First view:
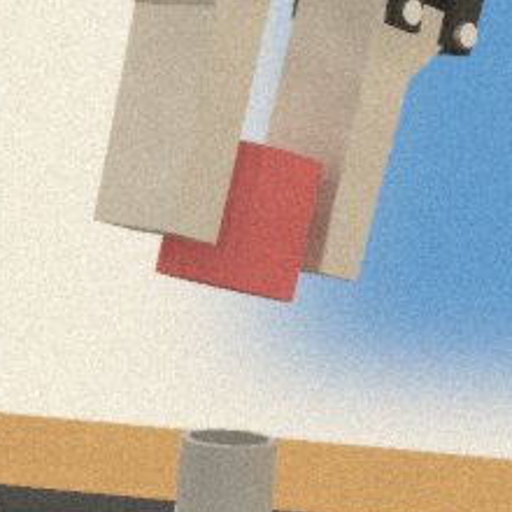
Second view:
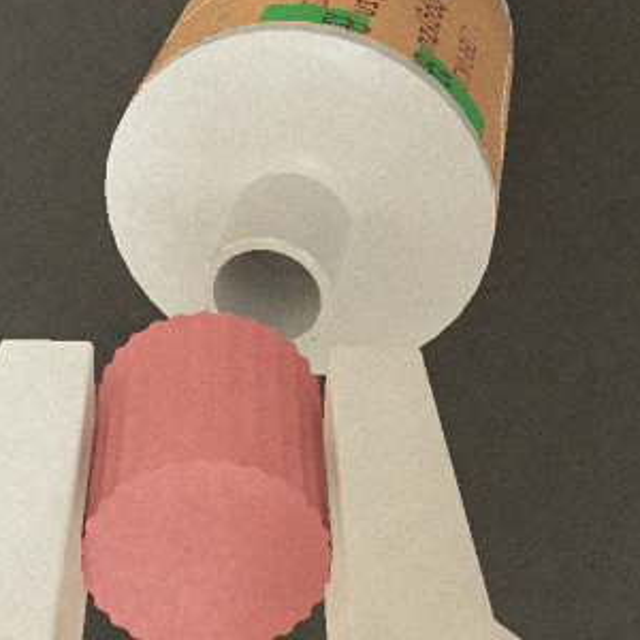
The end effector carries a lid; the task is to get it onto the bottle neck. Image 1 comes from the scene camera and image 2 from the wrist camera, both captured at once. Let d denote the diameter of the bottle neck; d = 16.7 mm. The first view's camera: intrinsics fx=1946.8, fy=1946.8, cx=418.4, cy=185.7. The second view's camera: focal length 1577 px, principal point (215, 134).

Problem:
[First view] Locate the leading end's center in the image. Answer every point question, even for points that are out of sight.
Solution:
(223, 287)
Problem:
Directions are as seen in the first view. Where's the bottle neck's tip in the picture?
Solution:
(229, 437)
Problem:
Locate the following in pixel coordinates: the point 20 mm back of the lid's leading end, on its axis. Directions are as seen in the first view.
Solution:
(249, 174)
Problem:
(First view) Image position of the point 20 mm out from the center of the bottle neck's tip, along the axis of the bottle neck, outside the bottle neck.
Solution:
(237, 322)
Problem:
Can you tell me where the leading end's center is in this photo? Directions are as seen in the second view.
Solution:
(209, 404)
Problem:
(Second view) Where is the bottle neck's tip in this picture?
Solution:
(266, 297)
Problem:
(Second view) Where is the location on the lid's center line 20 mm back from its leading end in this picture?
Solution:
(206, 529)
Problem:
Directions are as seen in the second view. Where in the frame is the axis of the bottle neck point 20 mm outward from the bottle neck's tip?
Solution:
(234, 393)
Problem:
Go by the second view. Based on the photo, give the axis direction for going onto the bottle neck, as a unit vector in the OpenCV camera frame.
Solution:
[0.21, -0.45, 0.87]
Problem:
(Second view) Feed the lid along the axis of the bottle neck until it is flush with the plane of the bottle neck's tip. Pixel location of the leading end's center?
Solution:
(253, 278)
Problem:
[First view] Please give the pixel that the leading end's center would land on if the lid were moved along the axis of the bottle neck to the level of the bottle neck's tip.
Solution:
(212, 435)
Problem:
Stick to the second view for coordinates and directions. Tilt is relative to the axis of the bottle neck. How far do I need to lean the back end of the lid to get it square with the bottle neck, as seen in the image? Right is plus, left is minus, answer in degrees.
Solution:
-11°
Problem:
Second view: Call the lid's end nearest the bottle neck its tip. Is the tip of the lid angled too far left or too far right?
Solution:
Too far left
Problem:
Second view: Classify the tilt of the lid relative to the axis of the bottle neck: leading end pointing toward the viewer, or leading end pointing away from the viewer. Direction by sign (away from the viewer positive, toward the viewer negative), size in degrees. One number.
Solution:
3
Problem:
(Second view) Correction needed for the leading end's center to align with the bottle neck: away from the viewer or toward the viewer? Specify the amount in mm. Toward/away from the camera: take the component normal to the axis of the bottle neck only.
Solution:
Away, 2 mm
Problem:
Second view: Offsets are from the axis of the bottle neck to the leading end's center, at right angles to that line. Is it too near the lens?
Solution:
Yes
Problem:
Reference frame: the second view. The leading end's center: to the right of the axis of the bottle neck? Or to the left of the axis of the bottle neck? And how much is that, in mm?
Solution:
Left, 2 mm
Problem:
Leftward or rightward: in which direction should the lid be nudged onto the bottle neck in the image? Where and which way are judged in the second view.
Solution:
Rightward
